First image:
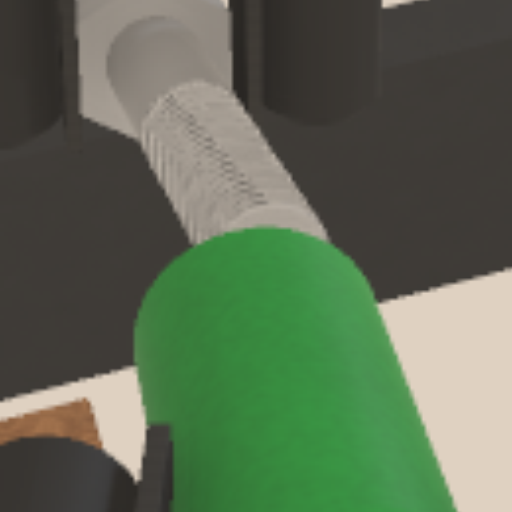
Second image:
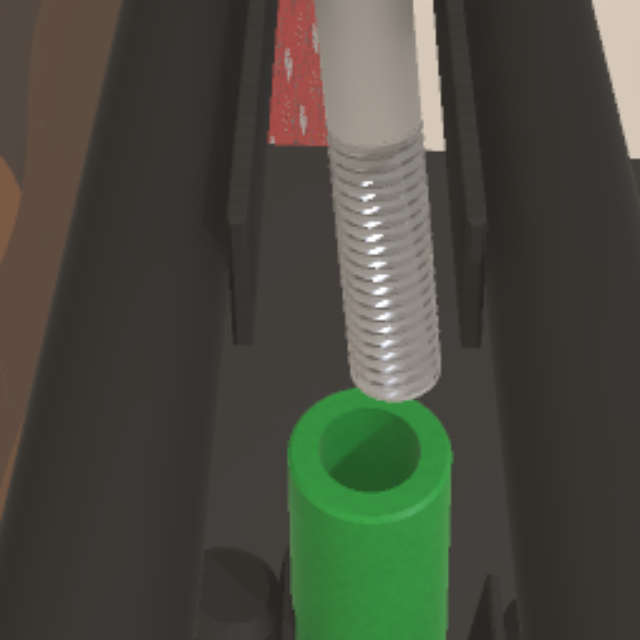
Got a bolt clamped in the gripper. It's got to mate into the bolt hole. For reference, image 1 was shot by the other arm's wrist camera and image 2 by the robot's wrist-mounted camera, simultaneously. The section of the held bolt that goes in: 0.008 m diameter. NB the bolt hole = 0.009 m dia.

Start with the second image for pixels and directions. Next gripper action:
Tilt the bolt's back end 4.6° right and 5.0° to the near side, pivoting on its tip. Shift the bolt 2.3 mm left. Then push it straight in.
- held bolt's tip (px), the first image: (272, 262)
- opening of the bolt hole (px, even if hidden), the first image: (256, 334)
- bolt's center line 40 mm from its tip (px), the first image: (159, 70)
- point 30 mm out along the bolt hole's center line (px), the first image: (196, 124)
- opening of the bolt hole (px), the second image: (369, 448)
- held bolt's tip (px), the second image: (396, 371)
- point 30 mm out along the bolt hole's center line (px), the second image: (369, 173)
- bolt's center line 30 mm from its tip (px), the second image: (368, 61)
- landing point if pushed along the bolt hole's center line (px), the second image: (395, 448)
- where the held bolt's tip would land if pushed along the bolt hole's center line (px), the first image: (294, 332)
